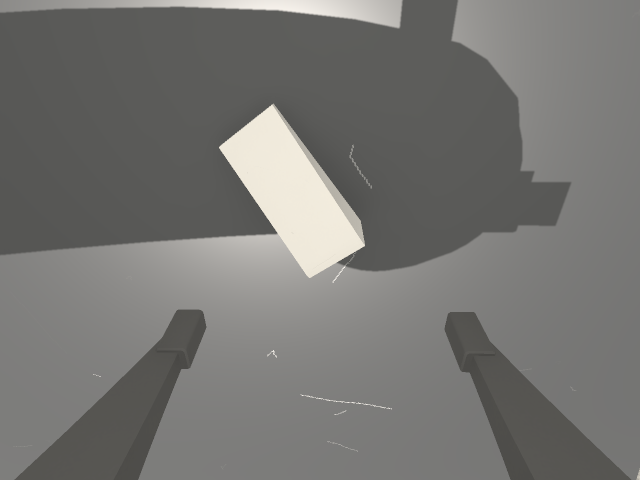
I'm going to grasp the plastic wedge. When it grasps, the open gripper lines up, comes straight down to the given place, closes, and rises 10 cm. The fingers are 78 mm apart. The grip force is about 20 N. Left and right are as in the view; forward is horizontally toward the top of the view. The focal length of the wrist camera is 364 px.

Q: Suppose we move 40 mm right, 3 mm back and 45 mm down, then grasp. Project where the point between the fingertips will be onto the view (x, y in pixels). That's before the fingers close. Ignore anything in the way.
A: (417, 255)

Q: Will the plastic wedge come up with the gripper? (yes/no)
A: no

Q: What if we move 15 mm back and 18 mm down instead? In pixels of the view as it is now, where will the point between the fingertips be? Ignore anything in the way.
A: (324, 318)

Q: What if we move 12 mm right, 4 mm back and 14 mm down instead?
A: (357, 303)

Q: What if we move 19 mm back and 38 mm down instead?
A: (324, 291)

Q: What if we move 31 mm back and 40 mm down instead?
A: (324, 310)

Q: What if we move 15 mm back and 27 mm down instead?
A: (324, 300)

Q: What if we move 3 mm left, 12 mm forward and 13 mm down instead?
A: (316, 266)

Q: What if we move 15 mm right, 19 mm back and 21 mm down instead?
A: (361, 319)
